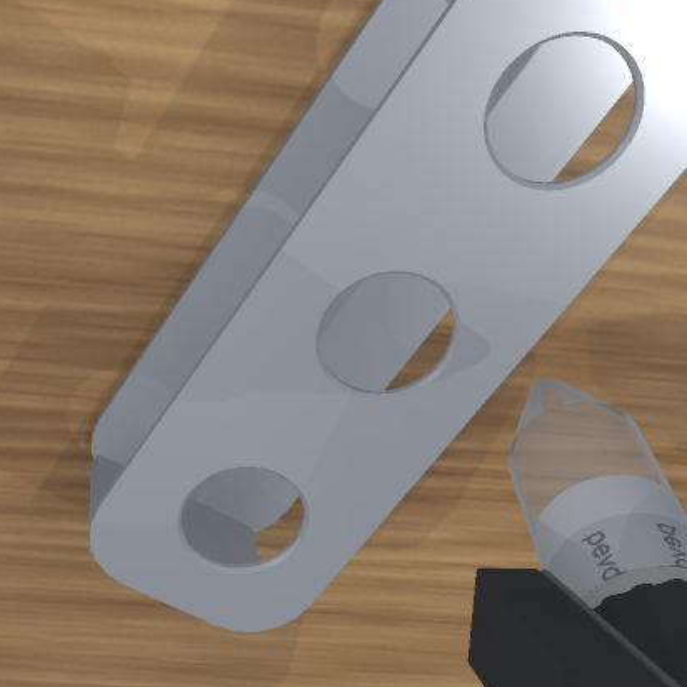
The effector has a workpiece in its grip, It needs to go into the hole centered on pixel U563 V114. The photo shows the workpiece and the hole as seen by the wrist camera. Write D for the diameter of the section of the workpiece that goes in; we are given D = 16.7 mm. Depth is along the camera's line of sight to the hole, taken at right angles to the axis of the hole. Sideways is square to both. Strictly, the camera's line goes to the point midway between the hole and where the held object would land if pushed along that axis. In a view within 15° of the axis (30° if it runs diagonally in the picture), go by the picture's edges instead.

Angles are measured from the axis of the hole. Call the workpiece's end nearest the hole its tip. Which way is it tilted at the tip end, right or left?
right

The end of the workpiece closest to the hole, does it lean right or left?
It leans right.

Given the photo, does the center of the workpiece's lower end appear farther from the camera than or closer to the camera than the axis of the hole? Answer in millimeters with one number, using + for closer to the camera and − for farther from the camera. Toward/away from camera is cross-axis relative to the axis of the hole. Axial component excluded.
-25.1

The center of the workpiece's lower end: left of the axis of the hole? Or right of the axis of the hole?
left

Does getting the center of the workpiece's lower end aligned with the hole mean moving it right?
yes

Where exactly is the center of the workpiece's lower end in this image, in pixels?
(545,389)

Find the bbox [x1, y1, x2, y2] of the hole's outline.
[488, 37, 639, 185]

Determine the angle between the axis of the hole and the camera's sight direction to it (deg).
27

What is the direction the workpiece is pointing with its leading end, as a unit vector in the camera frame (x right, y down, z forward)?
[0.06, -0.54, 0.84]

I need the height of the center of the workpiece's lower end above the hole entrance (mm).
9.9

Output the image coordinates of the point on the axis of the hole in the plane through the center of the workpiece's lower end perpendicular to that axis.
(594,135)

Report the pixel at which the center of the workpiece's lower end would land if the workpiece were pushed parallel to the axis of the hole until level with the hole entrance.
(521,356)
